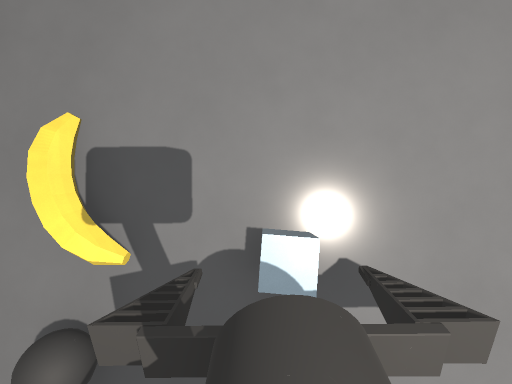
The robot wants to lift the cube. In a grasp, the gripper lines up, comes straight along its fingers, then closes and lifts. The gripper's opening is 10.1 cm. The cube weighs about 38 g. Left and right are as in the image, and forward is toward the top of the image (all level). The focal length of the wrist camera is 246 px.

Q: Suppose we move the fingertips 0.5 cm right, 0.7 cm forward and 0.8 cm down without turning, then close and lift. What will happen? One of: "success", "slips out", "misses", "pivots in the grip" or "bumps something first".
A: success

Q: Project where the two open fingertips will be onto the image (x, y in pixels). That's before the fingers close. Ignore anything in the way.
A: (212, 258) and (361, 255)

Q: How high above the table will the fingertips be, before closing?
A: 1.5 cm
